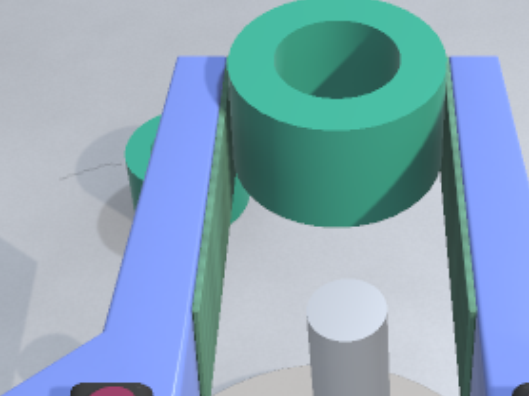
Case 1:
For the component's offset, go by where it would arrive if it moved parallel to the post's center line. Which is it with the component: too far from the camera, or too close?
Too close to the camera, 1.8 mm.
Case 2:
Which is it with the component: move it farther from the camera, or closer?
Move it farther from the camera, 1.8 mm.
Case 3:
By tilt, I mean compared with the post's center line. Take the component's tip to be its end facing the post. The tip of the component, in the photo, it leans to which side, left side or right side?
left
